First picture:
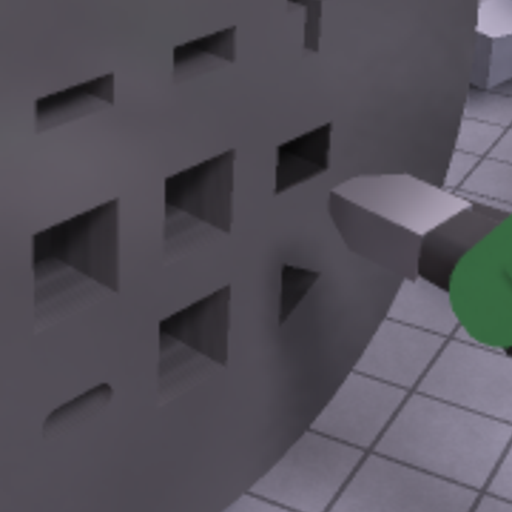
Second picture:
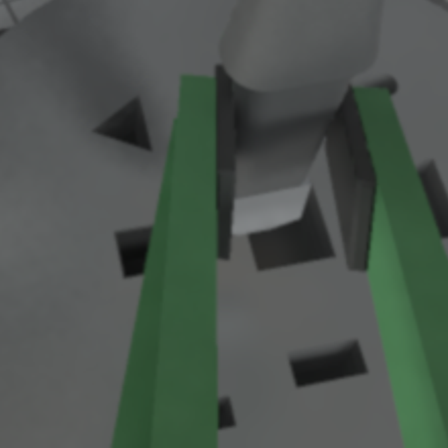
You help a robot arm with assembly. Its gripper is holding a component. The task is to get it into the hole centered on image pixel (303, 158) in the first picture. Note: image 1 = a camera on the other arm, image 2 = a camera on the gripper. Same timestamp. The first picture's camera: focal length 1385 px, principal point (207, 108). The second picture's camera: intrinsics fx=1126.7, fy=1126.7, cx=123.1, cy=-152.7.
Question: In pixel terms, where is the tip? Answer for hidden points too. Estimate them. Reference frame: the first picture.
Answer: (341, 194)

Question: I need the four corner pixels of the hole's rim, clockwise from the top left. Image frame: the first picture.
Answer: (279, 147), (330, 124), (326, 168), (276, 193)

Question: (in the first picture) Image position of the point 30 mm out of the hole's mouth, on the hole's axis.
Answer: (489, 237)

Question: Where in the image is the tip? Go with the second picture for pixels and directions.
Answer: (251, 221)

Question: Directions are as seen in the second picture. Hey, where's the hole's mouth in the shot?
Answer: (155, 248)

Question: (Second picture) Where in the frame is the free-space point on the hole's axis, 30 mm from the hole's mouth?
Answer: (172, 158)

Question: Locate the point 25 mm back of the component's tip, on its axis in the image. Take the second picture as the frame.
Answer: (275, 132)

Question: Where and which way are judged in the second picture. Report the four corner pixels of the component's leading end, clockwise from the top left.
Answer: (232, 215), (264, 208), (271, 228), (238, 235)

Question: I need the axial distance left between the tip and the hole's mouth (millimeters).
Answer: 15.5

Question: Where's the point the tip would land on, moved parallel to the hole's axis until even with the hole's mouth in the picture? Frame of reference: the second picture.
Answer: (237, 264)

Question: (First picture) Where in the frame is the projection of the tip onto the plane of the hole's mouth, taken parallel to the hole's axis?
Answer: (247, 153)

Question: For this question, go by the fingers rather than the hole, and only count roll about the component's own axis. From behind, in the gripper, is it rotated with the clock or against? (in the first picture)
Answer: against

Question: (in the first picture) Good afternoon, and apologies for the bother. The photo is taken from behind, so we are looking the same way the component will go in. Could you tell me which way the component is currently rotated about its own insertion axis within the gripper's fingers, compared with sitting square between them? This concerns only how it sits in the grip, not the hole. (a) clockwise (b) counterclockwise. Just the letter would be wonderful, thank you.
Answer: b

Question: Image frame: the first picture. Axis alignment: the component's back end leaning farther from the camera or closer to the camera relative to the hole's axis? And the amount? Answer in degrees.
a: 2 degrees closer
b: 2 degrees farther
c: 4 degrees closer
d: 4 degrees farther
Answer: b

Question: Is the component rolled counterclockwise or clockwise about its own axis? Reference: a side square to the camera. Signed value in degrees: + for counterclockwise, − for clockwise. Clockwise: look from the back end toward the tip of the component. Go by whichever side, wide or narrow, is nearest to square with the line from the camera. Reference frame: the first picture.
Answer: +35

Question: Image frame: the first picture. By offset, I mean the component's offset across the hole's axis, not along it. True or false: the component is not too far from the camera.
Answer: True

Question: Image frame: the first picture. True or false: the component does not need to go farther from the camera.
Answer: False

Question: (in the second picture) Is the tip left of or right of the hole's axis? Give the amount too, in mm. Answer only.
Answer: 12.6 mm right

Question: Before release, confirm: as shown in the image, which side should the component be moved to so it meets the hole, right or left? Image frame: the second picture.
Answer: Left

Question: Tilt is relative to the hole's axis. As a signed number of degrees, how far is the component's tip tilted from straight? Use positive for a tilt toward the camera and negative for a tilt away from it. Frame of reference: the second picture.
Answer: +2°

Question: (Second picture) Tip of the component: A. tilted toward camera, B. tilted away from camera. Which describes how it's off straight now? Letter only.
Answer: A
